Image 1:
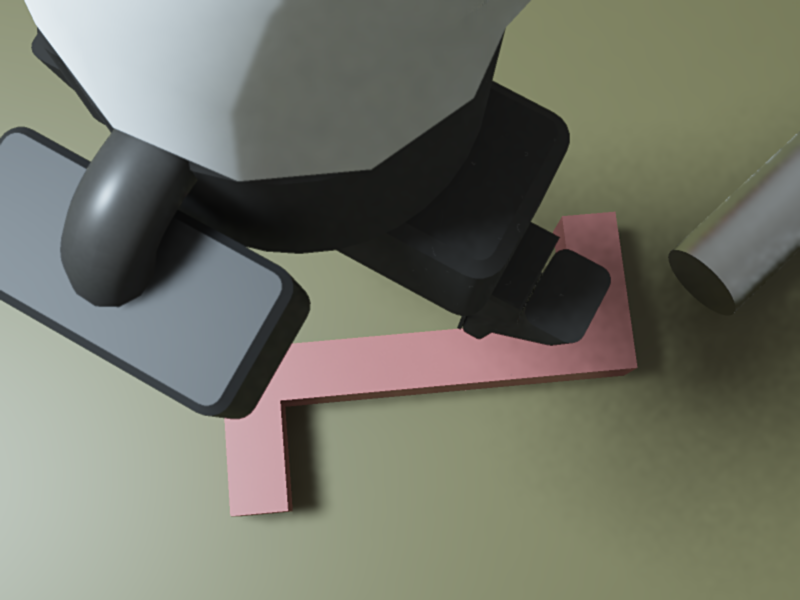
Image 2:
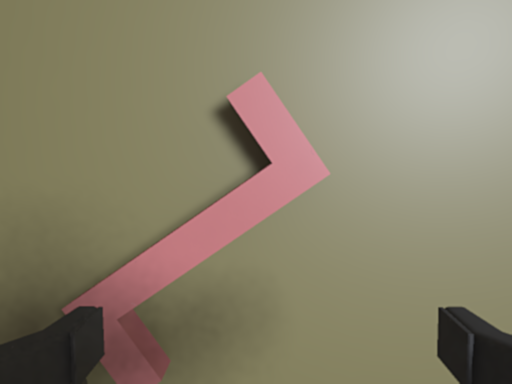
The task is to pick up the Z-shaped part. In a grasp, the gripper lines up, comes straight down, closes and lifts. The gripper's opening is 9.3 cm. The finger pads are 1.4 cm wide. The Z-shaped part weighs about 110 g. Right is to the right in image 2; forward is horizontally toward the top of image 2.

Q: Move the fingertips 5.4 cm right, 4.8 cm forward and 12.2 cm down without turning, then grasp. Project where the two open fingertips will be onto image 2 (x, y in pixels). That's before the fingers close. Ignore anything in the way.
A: (282, 156) and (454, 155)

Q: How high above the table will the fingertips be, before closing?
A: 1.0 cm

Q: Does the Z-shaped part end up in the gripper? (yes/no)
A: no

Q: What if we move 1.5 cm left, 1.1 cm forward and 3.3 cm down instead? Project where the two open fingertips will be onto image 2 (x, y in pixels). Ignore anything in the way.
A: (97, 263) and (359, 263)

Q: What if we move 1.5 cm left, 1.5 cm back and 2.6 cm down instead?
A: (89, 342) and (360, 343)
